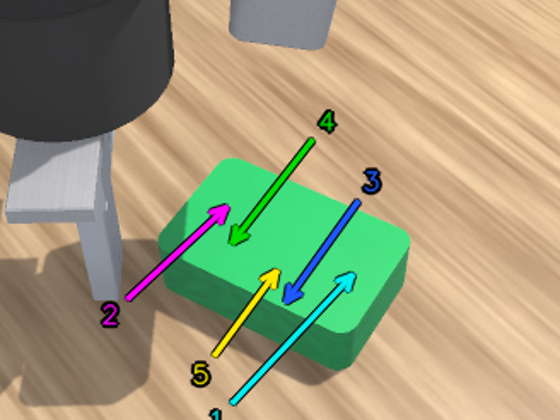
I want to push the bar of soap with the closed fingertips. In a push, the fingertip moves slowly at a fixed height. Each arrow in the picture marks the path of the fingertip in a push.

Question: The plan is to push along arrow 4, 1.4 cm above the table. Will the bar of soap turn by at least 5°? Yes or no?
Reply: Yes
